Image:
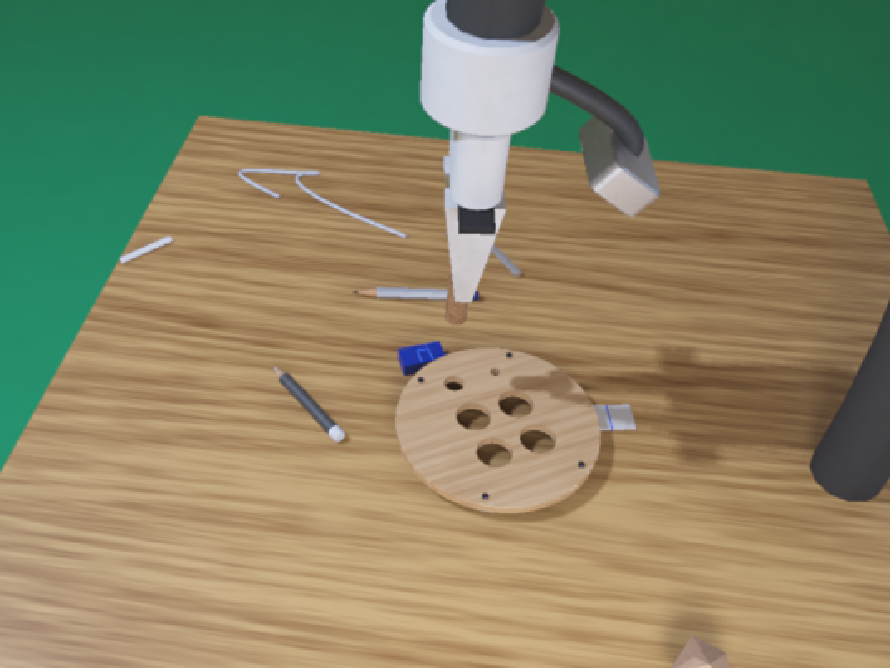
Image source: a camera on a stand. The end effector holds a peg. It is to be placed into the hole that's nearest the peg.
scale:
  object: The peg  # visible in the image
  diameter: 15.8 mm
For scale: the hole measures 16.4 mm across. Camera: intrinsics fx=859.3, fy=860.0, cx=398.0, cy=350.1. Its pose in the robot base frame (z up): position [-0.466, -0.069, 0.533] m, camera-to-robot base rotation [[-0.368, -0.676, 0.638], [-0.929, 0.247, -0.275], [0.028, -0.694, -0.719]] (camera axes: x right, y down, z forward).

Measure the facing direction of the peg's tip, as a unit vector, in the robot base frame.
[0.03, -0.02, -1.00]
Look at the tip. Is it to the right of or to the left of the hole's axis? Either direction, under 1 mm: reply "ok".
left
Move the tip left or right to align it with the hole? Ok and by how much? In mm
right, 4.3 mm
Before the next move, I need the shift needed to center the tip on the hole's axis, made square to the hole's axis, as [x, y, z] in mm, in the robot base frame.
[-1.7, -4.0, 0.0]
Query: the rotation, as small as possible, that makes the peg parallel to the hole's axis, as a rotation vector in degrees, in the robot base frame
[1, 2, 0]
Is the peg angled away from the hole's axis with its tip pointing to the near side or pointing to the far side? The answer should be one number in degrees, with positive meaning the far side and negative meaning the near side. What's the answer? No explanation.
2
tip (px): [455, 317]
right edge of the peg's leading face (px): [466, 318]
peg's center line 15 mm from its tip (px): [457, 303]
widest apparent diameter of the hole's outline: 20 px
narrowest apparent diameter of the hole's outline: 15 px
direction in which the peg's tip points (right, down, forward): [-0.02, 0.67, 0.75]
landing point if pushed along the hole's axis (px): [448, 383]
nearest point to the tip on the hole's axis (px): [461, 317]
